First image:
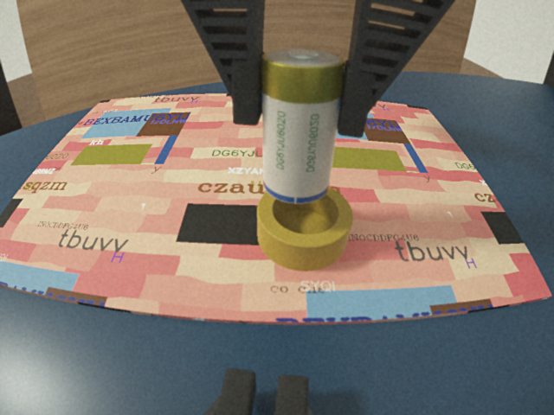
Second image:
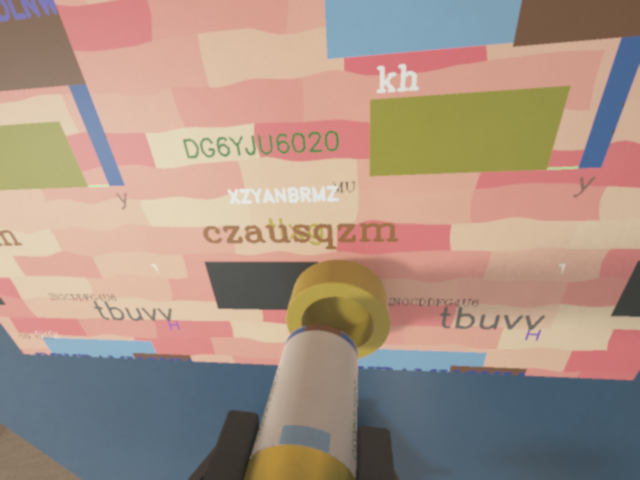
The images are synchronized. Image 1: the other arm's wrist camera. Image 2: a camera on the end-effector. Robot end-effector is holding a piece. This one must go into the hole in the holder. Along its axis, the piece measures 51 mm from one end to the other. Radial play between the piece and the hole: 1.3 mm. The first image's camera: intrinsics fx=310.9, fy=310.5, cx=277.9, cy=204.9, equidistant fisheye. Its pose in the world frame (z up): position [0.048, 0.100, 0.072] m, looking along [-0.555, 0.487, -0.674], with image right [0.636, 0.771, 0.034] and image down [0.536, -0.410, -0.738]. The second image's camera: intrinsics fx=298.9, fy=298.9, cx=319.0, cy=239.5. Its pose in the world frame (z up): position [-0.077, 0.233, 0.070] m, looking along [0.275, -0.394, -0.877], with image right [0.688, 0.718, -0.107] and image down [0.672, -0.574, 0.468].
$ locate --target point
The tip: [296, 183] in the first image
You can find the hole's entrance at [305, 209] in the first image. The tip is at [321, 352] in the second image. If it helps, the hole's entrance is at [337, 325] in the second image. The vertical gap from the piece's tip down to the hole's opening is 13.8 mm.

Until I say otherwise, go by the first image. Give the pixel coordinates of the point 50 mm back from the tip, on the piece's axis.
[303, 56]
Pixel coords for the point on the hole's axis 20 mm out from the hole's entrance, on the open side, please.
[310, 171]
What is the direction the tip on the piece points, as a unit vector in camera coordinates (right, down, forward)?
[-0.02, 0.76, 0.65]
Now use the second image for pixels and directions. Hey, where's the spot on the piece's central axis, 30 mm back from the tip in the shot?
[307, 440]
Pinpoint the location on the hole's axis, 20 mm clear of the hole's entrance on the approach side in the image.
[333, 368]
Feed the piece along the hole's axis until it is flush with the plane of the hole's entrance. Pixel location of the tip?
[324, 324]
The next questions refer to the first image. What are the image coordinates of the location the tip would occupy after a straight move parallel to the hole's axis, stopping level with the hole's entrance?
[293, 208]
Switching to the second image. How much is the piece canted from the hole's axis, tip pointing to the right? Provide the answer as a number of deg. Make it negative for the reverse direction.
1.2
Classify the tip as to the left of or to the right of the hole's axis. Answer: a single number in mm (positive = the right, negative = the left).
-5.0
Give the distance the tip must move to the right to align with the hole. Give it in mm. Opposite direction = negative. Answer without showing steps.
5.0
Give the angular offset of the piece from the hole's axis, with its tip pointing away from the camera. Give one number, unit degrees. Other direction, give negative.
1.5
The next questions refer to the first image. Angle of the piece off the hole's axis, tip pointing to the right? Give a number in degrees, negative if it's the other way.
1.2
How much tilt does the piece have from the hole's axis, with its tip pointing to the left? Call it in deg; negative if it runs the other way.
-1.2
